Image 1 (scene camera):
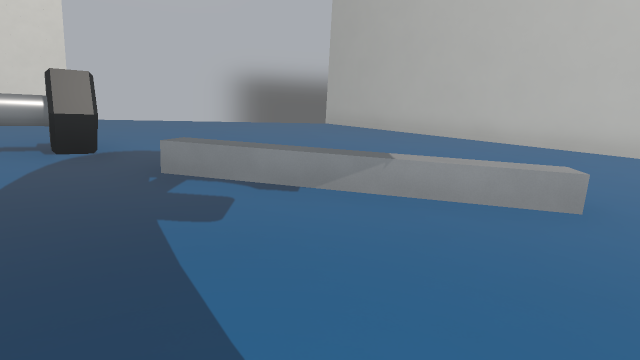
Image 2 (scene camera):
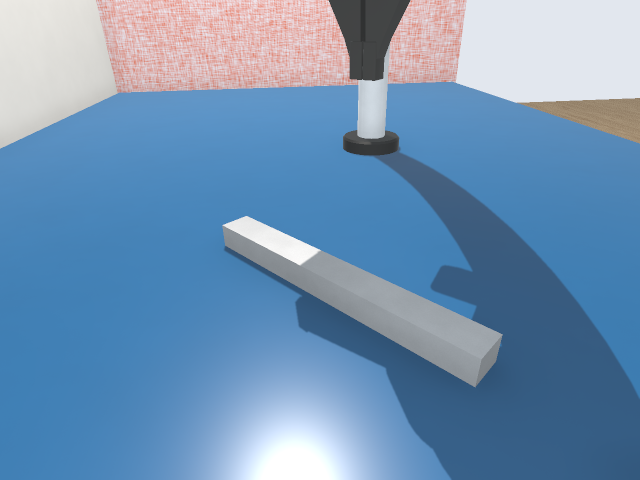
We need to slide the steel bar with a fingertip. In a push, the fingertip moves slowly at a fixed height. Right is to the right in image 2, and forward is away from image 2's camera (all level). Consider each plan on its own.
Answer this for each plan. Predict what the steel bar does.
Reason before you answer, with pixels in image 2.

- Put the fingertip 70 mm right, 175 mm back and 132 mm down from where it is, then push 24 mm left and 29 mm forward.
Center of mass: (331, 279)
Path: (532, 402) to (465, 360)
The line of the push goes through the center of mass.
That leaves almost no lever to turn it.
Answer: It slides along with almost no turn.

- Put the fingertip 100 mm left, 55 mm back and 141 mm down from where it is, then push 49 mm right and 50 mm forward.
Center of mass: (331, 279)
Path: (237, 285) to (302, 252)
Looking along the push, its line passes 54 mm left of the center of mass.
Pushing on the left turns it clockwise.
Answer: It slides, and turns clockwise by about 20° (seen from above).

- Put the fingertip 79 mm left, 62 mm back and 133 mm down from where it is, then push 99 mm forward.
Center of mass: (331, 279)
Path: (261, 281) to (274, 223)
Looking along the push, its line passes 52 mm left of the center of mass.
Pushing on the left turns it clockwise.
Answer: It slides, and turns clockwise by about 20° (seen from above).

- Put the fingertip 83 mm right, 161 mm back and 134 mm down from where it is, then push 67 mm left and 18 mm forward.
Center of mass: (331, 279)
Path: (543, 382) to (410, 360)
Looking along the push, its line passes 72 mm left of the center of mass.
Pushing on the left turns it clockwise.
Answer: It slides, and turns clockwise by about 10° (seen from above).

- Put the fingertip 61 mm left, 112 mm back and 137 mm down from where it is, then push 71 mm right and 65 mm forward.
Center of mass: (331, 279)
Path: (281, 329) to (379, 272)
Looking along the push, its line passes 17 mm right of the center of mass.
Pushing on the right turns it counterclockwise.
Answer: It slides, and turns counterclockwise by about 25° (seen from above).

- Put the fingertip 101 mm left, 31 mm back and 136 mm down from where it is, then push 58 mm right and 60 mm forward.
Center of mass: (331, 279)
Path: (239, 263) to (312, 229)
Looking along the push, its line passes 72 mm left of the center of mass.
Pushing on the left turns it clockwise.
Answer: It slides, and turns clockwise by about 30° (seen from above).
